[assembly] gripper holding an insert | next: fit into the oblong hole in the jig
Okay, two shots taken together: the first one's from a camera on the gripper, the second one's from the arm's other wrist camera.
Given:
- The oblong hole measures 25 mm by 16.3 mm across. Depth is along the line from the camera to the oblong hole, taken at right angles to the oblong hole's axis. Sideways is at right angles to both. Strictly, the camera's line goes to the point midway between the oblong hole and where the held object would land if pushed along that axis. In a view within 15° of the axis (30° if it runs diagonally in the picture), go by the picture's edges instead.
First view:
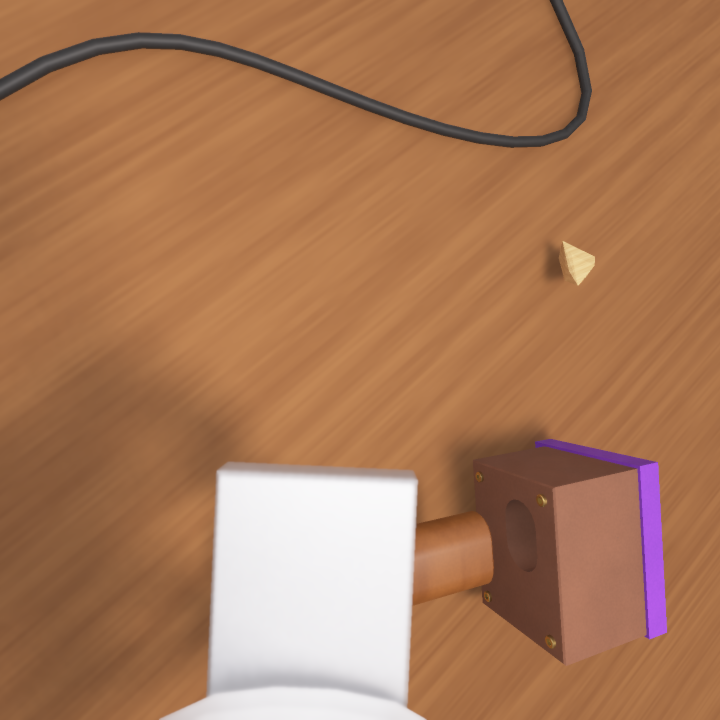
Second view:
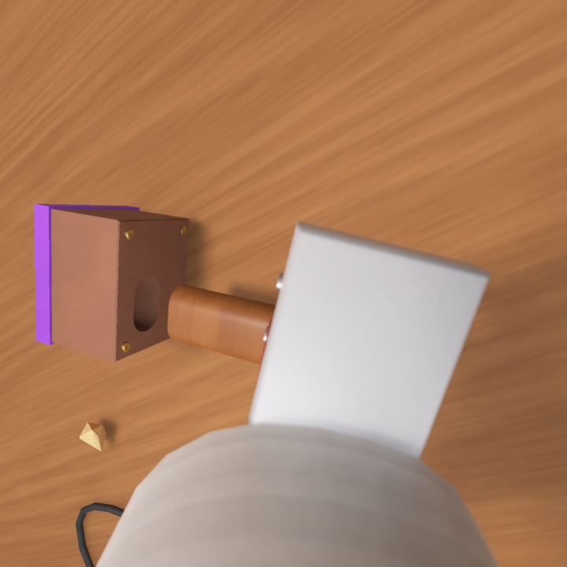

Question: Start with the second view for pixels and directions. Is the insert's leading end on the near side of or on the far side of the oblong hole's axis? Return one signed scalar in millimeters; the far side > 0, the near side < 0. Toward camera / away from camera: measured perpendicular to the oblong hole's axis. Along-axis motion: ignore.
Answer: -0.3
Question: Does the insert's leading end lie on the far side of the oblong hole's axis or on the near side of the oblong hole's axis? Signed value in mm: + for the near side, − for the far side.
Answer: +0.3
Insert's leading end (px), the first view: (480, 546)
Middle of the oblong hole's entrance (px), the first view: (520, 535)
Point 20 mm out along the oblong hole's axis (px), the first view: (472, 548)
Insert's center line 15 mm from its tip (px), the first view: (441, 556)
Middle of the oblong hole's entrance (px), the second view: (147, 304)
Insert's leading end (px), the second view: (178, 312)
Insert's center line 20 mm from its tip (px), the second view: (218, 322)
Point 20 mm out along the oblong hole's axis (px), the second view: (184, 313)
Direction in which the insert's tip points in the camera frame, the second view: [-0.91, -0.18, 0.36]
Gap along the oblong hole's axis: 16.9 mm
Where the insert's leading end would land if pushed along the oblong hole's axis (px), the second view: (146, 304)
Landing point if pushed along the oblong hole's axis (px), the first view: (521, 535)
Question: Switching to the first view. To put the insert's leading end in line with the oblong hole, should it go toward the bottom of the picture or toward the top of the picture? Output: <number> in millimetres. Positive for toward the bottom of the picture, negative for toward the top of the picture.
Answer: -0.2
